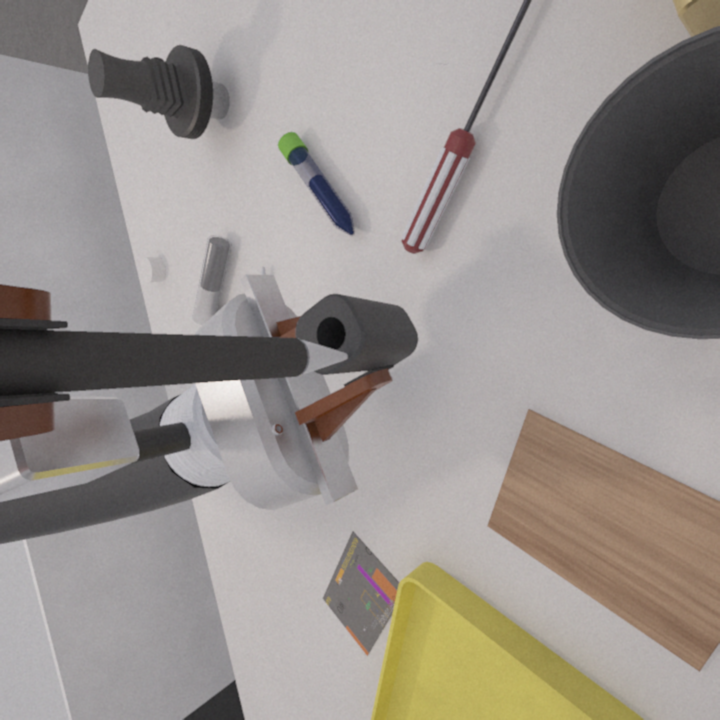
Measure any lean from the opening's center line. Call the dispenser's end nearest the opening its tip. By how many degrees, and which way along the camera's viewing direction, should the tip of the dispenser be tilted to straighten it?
7° away from the camera
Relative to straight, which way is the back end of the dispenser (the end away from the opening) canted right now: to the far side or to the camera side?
Far side
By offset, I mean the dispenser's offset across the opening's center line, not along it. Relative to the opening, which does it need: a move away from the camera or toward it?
away
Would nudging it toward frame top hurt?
No
